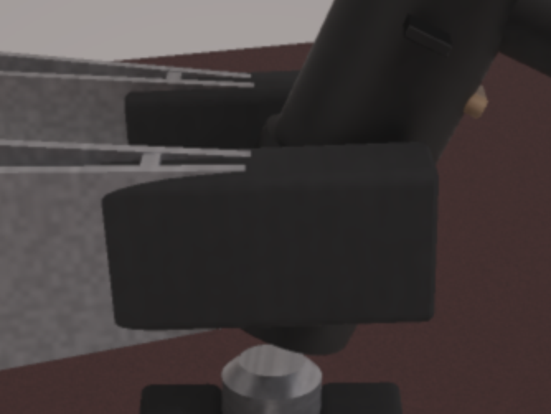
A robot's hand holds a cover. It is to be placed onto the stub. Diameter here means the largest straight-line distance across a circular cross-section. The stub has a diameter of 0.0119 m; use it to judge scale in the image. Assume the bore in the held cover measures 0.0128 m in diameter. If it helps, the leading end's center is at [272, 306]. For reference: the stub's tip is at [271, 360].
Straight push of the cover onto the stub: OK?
No. Tilt the cover's tail end 24° left, pivoting on its leading end. Move the cover 1.7 mm farther from the camera. Then guide it straight on.
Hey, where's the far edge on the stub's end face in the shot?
[272, 344]
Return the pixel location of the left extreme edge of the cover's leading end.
[195, 275]
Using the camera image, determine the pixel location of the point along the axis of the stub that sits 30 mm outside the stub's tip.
[275, 111]
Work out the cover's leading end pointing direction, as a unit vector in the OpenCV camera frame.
[-0.40, 0.78, 0.47]
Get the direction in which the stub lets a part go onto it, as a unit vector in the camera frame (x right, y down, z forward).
[0.00, 0.87, 0.50]
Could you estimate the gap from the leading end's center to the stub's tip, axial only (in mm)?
7.8
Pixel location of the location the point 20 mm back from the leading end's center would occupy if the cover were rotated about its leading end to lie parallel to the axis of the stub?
[274, 135]
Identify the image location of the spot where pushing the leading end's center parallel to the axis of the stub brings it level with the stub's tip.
[271, 366]
